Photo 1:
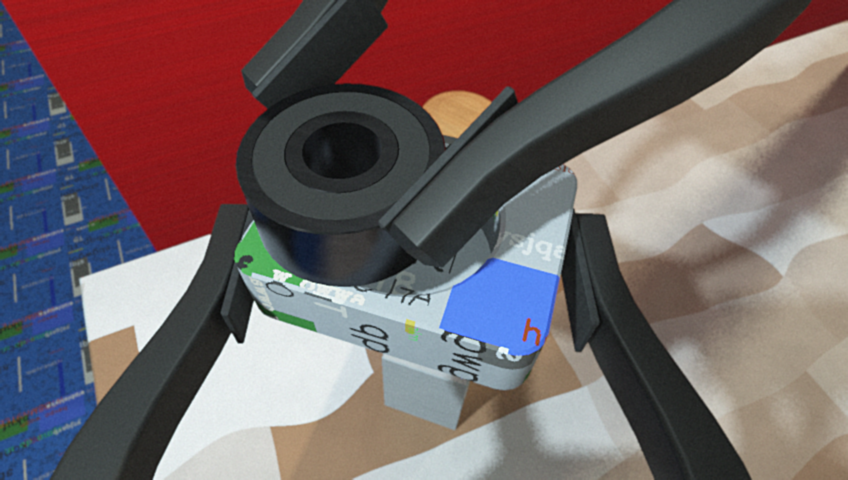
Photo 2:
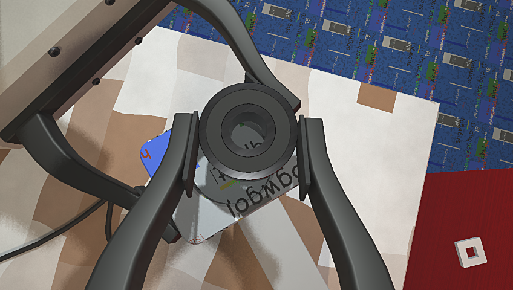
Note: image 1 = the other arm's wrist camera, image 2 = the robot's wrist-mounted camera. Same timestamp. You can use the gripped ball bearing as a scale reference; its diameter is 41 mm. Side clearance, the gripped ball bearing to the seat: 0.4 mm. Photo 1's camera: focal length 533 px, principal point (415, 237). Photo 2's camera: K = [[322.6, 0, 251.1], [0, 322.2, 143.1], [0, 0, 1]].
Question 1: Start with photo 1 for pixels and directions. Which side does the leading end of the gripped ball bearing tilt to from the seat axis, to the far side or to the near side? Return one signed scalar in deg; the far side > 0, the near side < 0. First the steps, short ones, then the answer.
Leading end at (350, 207)
10 mm back along its center line: (346, 177)
If it were straight, that would be at (345, 177)
The difference has a component of 0.2 px to the far side
At about 3.59 px/mm, that's 0.2 / 3.59 = 0.1 mm
Its rear end leans asin(0.1 / 10) = 1° that way, so its leading end points to the near side
Answer: -1
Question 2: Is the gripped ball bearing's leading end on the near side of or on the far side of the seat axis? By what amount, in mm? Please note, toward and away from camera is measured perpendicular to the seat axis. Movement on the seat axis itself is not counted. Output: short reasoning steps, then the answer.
Leading end at (350, 207), seat at (408, 211)
Gap along the axis ≈ 0.9 mm
Pushed straight in, it lands at (350, 210)
Its miss has a component of 5.3 px to the far side
Scale that way ≈ 3.49 px/mm
Offset = 5.3 / 3.49 = 1.5 mm
Answer: far side, 1.5 mm
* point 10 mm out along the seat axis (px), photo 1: (407, 181)
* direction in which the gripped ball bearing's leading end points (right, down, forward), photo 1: [-0.01, 0.58, 0.81]
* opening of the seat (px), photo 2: (228, 158)
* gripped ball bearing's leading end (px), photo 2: (248, 137)
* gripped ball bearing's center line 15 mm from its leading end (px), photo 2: (248, 131)
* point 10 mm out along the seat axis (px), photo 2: (227, 155)
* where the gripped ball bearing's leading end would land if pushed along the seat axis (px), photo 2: (247, 138)
